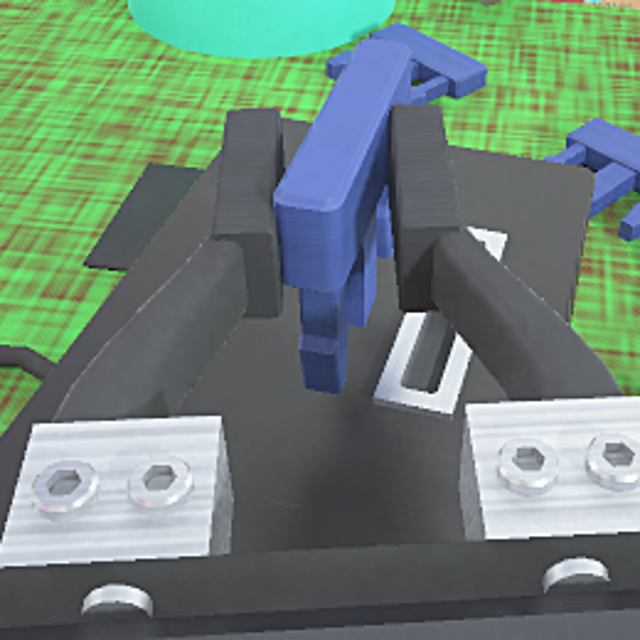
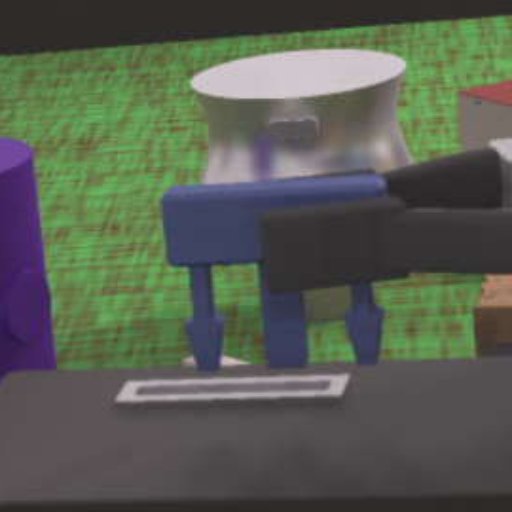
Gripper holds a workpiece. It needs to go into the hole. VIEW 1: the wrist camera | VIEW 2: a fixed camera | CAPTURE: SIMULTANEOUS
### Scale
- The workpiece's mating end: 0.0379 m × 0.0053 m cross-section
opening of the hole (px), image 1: x=446, y=307
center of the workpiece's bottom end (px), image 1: x=353, y=310
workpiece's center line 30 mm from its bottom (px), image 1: x=350, y=143
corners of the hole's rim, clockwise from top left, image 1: x=455, y=235, x=487, y=241, x=436, y=394, x=398, y=386
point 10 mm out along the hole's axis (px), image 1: x=449, y=260
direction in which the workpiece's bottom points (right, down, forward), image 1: [-0.02, 0.79, 0.61]
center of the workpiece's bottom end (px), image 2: x=288, y=364
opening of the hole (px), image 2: x=232, y=388
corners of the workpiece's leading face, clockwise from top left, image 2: x=201, y=364, x=379, y=356, x=376, y=365, x=197, y=373
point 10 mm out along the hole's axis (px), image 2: x=227, y=339
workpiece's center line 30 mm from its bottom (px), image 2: x=274, y=212
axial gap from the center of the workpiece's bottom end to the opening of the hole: 8.3 mm
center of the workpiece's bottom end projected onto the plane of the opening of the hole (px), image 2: x=292, y=406
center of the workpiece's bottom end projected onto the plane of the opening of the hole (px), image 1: x=353, y=350

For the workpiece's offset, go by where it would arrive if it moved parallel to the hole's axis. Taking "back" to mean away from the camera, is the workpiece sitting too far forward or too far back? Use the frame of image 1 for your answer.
too far forward

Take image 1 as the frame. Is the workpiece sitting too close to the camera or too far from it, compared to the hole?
Too close

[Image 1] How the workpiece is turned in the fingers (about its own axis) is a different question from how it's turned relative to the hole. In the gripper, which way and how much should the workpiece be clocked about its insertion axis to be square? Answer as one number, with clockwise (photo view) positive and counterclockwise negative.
-17°

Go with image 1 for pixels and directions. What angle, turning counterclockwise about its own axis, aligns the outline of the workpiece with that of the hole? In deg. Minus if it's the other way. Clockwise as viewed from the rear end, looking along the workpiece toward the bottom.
-3

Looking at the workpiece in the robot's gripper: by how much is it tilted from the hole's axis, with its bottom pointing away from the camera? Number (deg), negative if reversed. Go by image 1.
0
